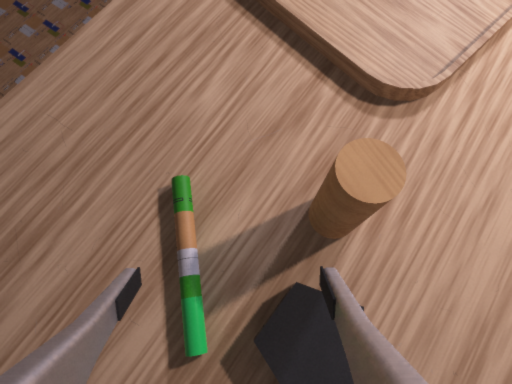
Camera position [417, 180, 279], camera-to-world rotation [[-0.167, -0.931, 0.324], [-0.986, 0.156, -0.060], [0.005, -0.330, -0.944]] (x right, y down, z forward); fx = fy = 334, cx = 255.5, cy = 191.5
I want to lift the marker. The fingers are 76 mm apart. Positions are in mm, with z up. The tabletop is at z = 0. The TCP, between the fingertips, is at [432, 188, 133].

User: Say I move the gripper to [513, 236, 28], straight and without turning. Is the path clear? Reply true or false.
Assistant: true

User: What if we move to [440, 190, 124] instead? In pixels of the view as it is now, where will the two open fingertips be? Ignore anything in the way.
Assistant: [143, 259] and [308, 259]

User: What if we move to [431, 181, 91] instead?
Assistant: [179, 282] and [319, 282]

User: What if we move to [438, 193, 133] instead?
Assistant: [128, 263] and [305, 262]

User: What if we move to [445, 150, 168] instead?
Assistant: [217, 209] and [436, 208]
